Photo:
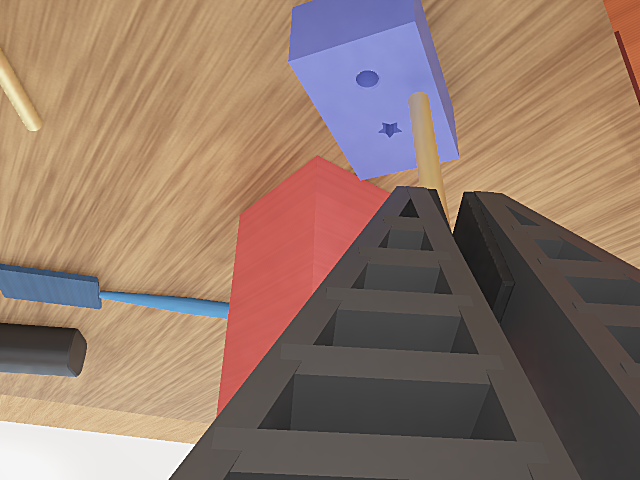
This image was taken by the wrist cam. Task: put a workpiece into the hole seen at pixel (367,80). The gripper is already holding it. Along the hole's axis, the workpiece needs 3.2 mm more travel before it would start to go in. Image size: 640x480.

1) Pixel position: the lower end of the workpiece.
[418, 99]
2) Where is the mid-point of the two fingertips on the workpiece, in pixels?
[439, 232]
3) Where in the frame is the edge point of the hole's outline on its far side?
[368, 88]
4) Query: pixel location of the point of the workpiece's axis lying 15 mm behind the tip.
[427, 158]
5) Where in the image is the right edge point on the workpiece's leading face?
[428, 98]
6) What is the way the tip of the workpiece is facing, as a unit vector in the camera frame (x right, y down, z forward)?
[-0.01, -0.84, 0.55]
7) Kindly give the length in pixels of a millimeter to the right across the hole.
5.2
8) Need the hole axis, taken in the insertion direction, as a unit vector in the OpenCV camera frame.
[0.03, -0.87, 0.49]
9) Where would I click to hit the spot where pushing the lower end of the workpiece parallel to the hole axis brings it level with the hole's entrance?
[417, 87]
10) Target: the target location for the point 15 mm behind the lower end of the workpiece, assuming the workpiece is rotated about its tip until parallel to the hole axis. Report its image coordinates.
[423, 161]
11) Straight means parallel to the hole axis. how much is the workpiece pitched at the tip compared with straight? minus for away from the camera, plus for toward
-3°
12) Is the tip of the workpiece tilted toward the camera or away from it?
away
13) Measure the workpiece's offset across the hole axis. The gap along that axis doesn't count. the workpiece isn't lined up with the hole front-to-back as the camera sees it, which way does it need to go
forward, toward the camera
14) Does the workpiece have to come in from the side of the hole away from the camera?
Yes
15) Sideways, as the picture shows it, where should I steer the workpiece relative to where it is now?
Further left
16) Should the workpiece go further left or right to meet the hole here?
left
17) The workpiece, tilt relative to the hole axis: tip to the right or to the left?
left
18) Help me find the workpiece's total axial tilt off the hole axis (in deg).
4
